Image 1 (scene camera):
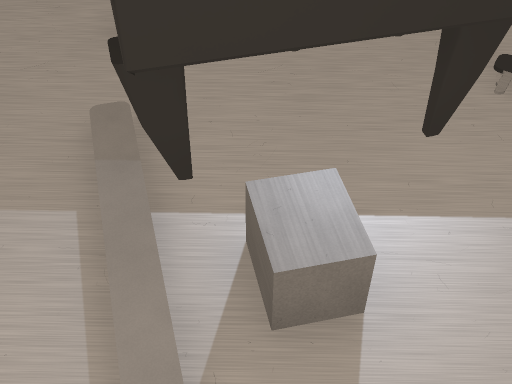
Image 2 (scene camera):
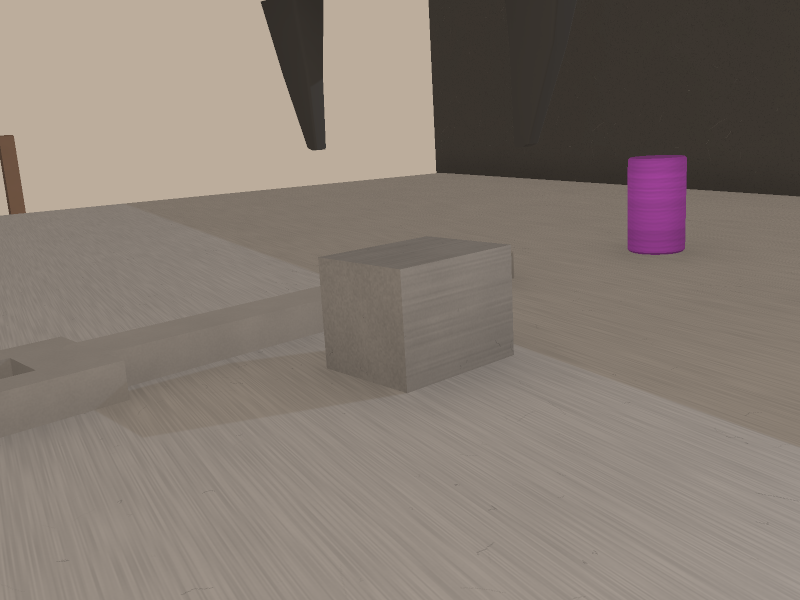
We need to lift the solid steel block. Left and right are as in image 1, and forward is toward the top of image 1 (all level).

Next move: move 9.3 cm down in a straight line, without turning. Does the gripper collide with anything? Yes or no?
Yes
